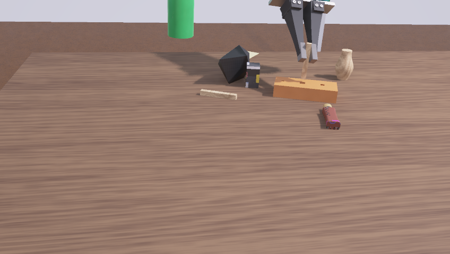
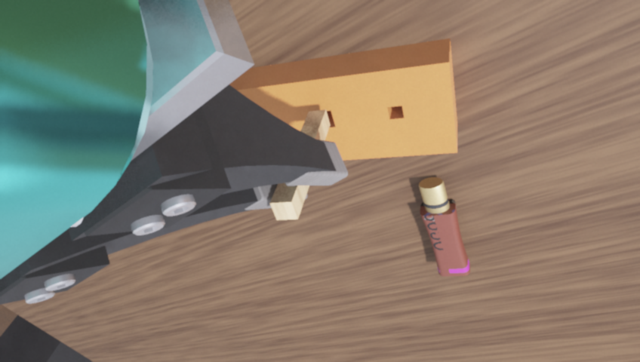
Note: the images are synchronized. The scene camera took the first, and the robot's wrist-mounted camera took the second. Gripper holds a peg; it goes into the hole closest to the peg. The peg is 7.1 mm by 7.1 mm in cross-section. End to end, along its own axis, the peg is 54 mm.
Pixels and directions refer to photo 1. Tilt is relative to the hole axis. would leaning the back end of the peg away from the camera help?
no
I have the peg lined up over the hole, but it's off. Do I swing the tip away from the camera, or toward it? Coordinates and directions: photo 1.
Away from the camera.
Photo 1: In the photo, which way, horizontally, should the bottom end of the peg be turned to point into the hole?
Right
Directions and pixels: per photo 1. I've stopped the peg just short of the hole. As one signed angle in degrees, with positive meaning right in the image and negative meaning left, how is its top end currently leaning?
2.0°
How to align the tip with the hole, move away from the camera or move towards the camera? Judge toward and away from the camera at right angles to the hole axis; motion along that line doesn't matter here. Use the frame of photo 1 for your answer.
towards
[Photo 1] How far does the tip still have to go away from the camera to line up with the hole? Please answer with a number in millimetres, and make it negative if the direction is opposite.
-4.2
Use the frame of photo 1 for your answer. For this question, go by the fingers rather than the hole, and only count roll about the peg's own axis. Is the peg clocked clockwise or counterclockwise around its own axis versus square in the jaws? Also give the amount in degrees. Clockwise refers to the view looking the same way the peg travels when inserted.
clockwise, 24.7°
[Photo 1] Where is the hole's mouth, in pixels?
(302, 82)
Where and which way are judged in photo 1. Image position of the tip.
(303, 78)
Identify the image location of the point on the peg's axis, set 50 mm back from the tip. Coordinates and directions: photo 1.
(308, 45)
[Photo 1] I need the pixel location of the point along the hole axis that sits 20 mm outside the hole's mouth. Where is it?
(304, 70)
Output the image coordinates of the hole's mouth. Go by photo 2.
(323, 119)
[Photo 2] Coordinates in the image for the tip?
(319, 118)
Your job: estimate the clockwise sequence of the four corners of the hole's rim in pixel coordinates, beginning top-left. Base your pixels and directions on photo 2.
(312, 112), (330, 110), (335, 127), (317, 128)
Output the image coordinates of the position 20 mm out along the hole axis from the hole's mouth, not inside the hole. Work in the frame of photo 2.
(312, 150)
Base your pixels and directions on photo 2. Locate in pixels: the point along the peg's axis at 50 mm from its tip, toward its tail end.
(287, 203)
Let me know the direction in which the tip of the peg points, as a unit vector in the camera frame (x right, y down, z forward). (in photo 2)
[0.20, -0.63, 0.75]
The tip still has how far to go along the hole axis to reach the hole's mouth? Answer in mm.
5.2 mm
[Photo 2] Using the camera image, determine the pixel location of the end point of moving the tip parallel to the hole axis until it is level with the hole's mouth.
(322, 111)
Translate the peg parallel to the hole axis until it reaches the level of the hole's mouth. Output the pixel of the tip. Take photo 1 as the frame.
(302, 81)
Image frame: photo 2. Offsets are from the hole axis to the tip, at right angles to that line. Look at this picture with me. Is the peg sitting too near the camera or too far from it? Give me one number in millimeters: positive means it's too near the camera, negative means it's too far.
+3.8 mm
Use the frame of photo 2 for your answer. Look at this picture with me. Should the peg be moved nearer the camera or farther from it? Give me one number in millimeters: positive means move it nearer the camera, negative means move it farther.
-3.8 mm
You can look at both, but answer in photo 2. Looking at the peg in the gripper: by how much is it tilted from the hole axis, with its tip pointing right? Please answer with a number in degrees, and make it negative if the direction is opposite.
-0.4
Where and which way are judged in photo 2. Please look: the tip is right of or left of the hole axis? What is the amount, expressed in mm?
left, 1.9 mm
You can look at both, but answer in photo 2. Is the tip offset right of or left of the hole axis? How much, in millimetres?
left, 1.9 mm
